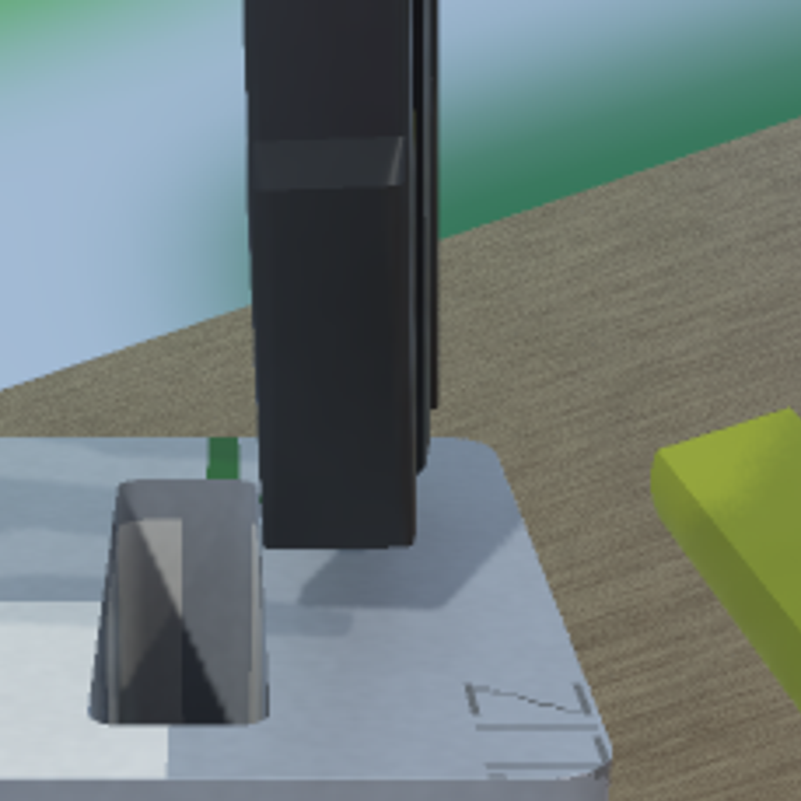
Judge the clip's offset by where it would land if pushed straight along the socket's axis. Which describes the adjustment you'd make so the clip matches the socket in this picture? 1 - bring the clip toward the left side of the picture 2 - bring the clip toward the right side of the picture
1
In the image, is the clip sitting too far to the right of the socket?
Yes
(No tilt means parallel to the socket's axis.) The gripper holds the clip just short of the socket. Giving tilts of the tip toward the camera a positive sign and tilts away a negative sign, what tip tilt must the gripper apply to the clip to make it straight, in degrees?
-2.5°
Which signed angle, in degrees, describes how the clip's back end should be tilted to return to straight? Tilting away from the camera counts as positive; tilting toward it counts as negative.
-2.5°
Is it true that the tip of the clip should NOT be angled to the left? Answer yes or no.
no
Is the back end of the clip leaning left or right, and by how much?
Left, 2.7°
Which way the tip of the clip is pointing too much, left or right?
It points too much to the right.
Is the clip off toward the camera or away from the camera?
away from the camera
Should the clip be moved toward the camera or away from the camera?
toward the camera
